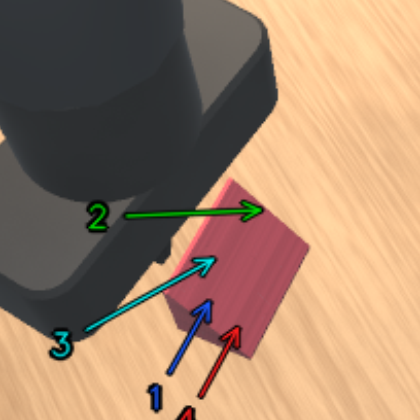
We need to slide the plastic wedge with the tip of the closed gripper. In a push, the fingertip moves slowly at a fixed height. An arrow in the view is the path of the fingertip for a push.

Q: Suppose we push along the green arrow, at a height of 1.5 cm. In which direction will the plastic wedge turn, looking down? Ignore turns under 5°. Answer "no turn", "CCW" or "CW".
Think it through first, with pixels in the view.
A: The push goes from (126, 216) to (259, 210).
In the view, it goes mostly right.
The center of mass is at (230, 270).
The push's line passes above the center of mass.
Pushing right, above the center of mass, turns it clockwise.
Answer: CW
